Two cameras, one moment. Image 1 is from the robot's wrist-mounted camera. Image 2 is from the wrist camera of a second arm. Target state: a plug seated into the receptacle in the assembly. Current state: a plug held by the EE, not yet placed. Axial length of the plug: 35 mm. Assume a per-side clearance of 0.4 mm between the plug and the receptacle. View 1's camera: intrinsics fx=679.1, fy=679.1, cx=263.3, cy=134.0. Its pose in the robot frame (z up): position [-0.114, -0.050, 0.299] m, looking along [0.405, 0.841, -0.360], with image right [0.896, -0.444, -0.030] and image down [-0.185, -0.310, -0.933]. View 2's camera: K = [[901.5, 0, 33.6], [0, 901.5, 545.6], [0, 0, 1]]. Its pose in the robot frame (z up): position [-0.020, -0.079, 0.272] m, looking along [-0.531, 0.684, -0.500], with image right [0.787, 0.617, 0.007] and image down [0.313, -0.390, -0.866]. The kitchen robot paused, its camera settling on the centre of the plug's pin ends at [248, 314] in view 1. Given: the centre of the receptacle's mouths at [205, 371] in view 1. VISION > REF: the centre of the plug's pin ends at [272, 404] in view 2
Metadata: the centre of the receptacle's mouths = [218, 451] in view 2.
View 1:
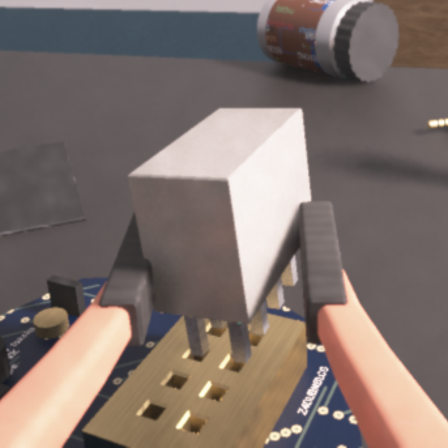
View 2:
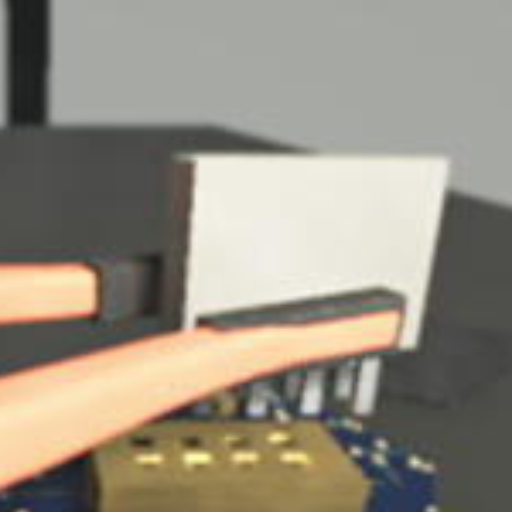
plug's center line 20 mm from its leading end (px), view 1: [234, 216]
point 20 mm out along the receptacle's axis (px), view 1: [198, 279]
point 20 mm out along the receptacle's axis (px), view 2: [233, 331]
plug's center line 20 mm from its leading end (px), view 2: [288, 268]
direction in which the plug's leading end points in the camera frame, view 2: [-0.01, 0.91, 0.42]
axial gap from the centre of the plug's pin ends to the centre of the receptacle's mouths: 11 mm
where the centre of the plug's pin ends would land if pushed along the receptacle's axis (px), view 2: [262, 468]
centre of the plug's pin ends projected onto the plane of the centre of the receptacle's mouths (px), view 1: [250, 361]
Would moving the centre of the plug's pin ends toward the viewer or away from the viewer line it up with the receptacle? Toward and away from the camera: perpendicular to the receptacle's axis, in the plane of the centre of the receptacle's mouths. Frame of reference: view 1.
toward
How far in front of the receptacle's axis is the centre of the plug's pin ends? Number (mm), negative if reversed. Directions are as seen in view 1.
-2
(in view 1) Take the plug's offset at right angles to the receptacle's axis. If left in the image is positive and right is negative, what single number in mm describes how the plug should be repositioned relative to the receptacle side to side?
+9 mm
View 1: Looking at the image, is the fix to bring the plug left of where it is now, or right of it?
The fix is to bring it left.
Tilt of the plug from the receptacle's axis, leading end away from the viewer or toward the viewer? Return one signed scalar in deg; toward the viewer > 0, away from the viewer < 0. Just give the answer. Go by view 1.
+3
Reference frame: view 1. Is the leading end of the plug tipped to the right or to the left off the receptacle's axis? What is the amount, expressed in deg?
5° right
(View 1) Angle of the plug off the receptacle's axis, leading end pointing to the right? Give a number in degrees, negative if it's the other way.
+5
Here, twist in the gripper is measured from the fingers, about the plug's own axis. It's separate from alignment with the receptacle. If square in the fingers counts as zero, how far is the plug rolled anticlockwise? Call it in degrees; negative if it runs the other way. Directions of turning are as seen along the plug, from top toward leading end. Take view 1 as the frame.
-21
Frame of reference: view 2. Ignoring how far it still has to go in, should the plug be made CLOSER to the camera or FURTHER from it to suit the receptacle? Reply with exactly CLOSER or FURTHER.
FURTHER
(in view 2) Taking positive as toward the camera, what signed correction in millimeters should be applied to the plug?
-5 mm
